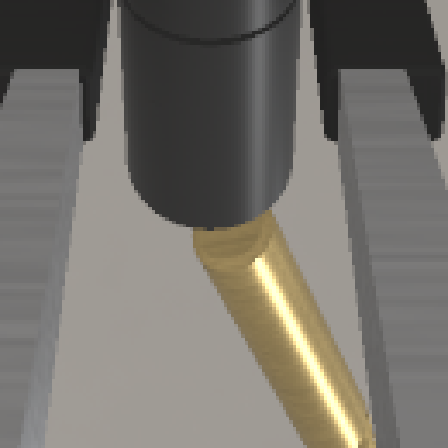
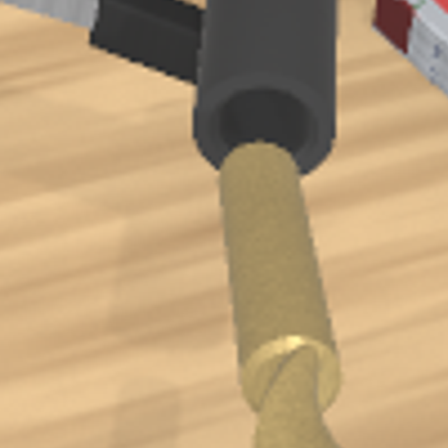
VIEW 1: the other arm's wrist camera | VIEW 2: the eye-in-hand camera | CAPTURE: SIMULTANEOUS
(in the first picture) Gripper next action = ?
Swing the gripped cutter's back end 17° left and 3° closer to the camera, pivoting on its leading end. Move the gripped cutter 0.0024 m left. Then push it straight in.
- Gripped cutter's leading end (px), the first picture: (230,225)
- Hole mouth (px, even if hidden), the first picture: (209,152)
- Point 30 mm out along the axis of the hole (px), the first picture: (209,304)
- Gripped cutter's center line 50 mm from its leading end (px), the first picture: (333,420)
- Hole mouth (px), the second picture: (263,130)
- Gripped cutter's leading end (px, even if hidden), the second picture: (258,176)
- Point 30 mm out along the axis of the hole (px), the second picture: (253,289)
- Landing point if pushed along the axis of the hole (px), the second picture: (262,115)
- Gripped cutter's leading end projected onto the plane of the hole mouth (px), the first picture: (231,159)

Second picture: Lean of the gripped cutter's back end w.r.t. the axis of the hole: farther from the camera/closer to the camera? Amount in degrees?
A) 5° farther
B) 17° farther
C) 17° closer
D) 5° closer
C

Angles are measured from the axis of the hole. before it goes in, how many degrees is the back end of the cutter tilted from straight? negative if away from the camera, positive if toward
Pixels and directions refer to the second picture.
+17°
